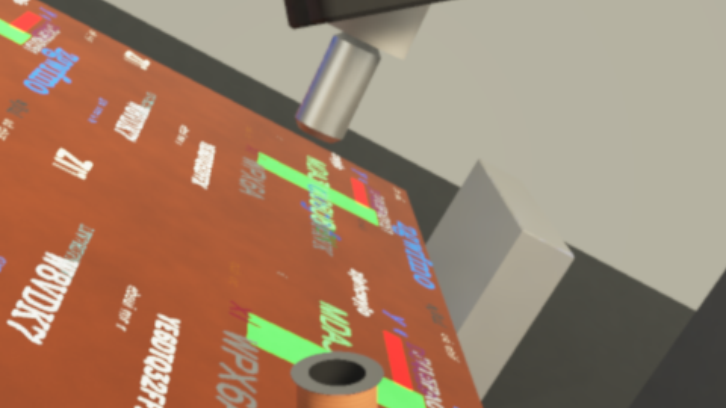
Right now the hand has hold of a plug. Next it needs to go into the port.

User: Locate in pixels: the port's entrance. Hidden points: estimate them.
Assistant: (337, 372)
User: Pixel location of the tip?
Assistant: (315, 134)
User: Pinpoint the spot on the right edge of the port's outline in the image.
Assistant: (366, 373)
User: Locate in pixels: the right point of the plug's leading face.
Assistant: (332, 142)
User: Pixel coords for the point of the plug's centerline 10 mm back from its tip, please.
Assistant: (356, 48)
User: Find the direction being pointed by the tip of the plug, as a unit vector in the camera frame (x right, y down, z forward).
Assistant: [-0.43, 0.89, 0.15]
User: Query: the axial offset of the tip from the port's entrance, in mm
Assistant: 24 mm
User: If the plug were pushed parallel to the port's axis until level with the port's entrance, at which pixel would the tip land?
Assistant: (314, 345)
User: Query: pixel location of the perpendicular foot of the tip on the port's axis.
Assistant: (340, 151)
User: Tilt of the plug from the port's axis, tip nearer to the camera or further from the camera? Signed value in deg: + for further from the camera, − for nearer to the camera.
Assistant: -8
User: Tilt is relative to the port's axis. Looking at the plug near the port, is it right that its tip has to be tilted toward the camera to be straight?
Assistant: No
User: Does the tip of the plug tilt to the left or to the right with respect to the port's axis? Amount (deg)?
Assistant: Left, 25 degrees
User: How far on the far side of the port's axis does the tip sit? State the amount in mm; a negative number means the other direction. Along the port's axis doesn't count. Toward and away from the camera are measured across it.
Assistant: 6
